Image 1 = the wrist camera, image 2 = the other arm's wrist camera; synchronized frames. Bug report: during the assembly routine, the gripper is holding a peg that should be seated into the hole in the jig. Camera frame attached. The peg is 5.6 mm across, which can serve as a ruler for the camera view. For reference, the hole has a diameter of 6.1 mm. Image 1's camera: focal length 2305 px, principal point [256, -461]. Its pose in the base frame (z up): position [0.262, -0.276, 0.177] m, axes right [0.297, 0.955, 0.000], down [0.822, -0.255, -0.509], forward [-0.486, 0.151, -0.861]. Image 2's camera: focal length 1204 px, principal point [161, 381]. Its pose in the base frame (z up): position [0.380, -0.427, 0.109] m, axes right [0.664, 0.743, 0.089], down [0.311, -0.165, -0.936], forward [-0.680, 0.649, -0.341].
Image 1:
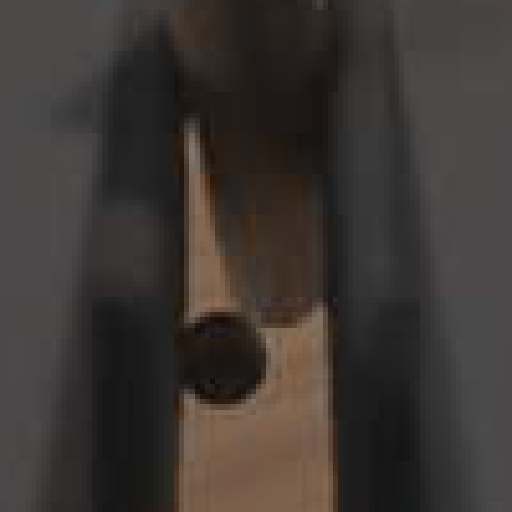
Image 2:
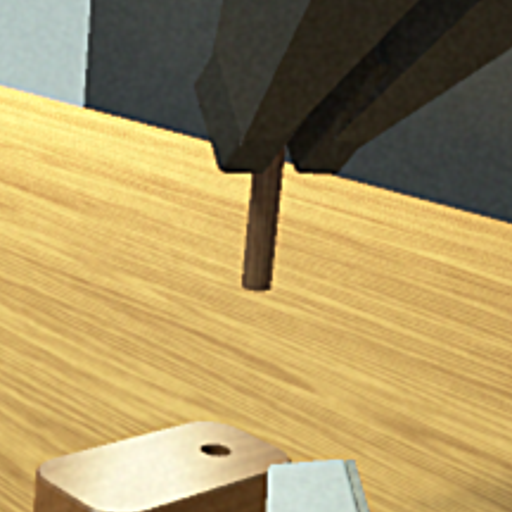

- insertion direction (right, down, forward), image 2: [-0.09, 0.94, 0.34]
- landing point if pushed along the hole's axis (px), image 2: [236, 453]
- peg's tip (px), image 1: [276, 274]
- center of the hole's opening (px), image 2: [215, 450]
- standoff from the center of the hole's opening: 33.4 mm
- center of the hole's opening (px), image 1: [221, 358]
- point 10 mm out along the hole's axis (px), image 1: [219, 326]
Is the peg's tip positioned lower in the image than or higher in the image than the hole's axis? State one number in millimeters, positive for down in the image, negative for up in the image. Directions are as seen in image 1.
2.2
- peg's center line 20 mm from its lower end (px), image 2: [266, 179]
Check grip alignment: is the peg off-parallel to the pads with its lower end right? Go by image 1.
yes
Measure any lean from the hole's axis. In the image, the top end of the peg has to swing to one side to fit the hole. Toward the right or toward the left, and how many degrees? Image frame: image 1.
Toward the right, 1.9°
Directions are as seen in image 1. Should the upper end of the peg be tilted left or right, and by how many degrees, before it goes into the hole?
Right, 1.9 degrees
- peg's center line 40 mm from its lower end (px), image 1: [249, 49]
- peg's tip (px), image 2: [256, 286]
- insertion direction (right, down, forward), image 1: [0.00, 0.51, 0.86]
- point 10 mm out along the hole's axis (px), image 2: [221, 402]
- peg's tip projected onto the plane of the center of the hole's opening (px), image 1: [272, 393]
